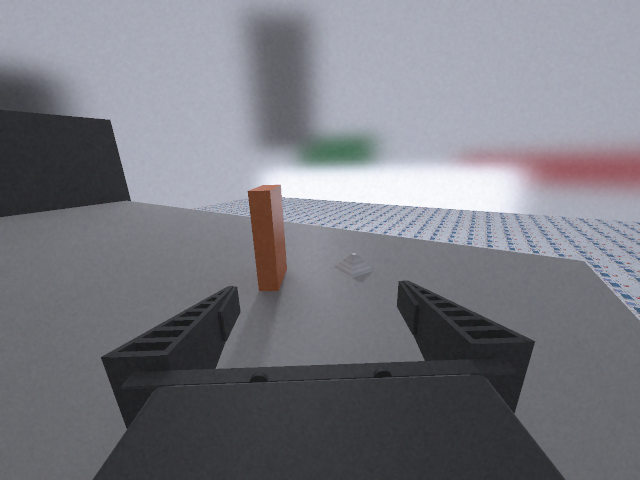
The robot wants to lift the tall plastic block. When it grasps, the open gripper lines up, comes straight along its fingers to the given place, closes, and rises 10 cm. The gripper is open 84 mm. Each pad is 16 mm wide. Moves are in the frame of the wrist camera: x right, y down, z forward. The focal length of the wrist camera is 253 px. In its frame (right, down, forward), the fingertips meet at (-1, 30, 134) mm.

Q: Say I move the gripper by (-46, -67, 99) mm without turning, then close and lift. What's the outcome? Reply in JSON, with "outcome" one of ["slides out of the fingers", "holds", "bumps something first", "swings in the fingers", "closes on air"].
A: {"outcome": "holds"}
